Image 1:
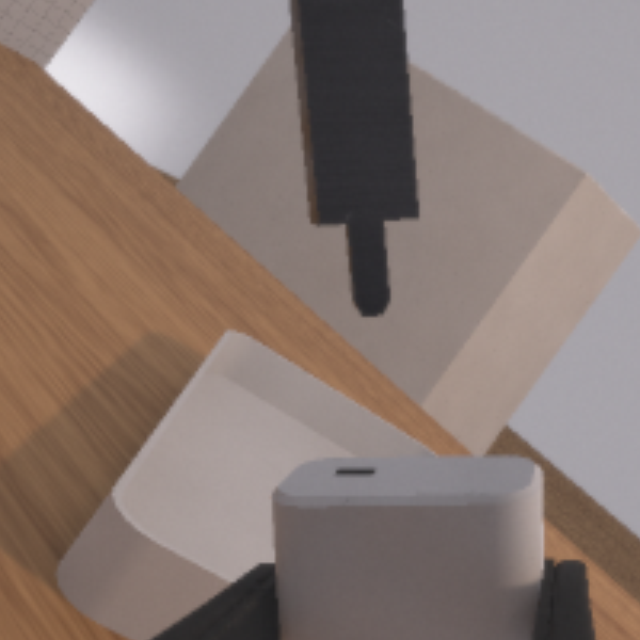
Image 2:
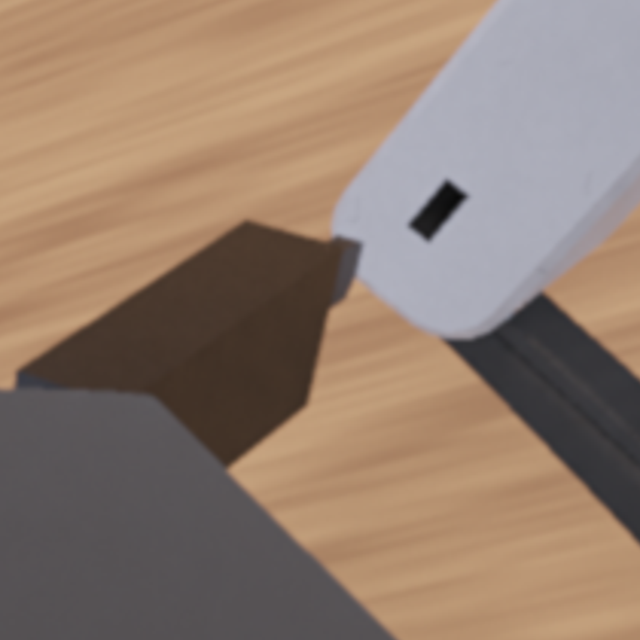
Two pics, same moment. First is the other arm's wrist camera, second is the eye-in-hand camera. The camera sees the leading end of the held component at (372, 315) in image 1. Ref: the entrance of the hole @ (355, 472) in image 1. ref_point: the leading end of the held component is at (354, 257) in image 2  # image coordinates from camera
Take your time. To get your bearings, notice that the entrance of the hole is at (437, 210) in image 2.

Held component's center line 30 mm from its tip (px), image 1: (348, 33)
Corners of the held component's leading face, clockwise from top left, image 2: (351, 239), (364, 243), (356, 275), (344, 271)
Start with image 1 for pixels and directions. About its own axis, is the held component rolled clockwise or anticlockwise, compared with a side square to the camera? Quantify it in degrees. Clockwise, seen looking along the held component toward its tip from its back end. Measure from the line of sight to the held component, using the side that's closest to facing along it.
Hard to tell from this view: somewhere between 15° clockwise and 26° anticlockwise. I'd look again from closer, or from another side.
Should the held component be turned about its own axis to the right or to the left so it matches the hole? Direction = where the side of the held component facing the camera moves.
Left
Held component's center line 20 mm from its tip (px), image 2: (199, 369)
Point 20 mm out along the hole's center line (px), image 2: (308, 297)
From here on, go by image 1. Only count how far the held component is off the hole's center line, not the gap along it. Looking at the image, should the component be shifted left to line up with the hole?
Yes
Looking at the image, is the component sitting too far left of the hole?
No
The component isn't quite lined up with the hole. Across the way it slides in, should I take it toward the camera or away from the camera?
away
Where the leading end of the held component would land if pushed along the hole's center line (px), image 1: (379, 472)
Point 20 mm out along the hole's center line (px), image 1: (346, 296)
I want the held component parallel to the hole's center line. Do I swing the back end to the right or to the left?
Right
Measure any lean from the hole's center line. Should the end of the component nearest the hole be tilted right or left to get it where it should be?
left
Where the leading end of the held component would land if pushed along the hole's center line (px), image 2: (467, 182)
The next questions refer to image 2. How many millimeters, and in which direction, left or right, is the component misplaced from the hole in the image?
1.4 mm, right
